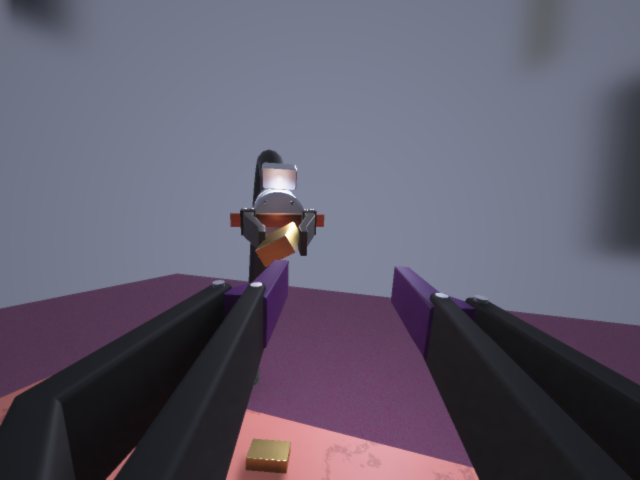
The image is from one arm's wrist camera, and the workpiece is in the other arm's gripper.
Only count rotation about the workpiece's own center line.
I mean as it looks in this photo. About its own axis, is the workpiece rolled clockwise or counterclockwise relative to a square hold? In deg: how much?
Counterclockwise, 29.4 degrees

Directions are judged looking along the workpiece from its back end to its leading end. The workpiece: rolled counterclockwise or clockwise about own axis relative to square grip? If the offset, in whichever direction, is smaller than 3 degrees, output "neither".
Clockwise

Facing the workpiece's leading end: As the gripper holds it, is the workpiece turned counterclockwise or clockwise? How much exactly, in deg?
Counterclockwise, 29.4 degrees

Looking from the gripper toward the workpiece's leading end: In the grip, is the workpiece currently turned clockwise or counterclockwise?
Clockwise
